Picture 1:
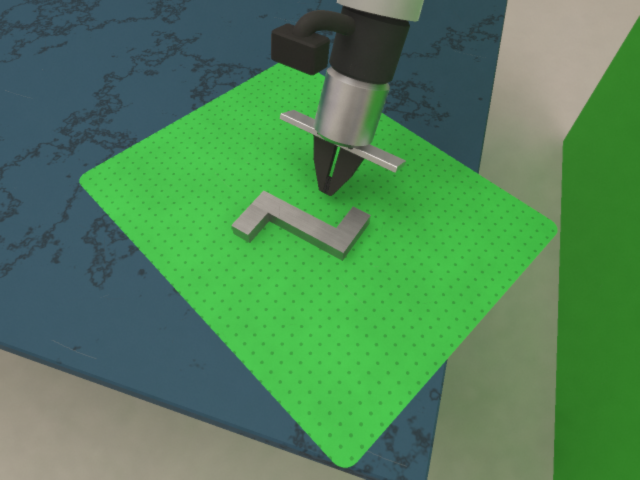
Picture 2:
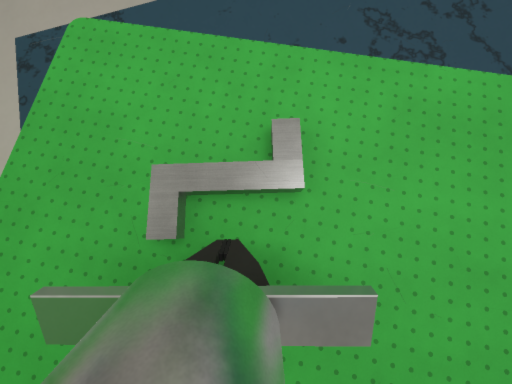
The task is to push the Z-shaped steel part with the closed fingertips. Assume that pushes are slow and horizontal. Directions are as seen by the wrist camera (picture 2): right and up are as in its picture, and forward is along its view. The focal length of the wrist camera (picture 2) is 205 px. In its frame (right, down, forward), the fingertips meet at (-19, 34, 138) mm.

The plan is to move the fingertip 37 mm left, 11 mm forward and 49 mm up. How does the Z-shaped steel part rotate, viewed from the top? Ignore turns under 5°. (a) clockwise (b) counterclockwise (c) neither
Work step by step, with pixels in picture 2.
The push goes from (228, 242) to (179, 172).
In picture 2, it goes mostly up.
The center of mass is at (228, 178).
The push's line passes left of the center of mass.
Pushing up, left of the center of mass, turns it clockwise.
Answer: a
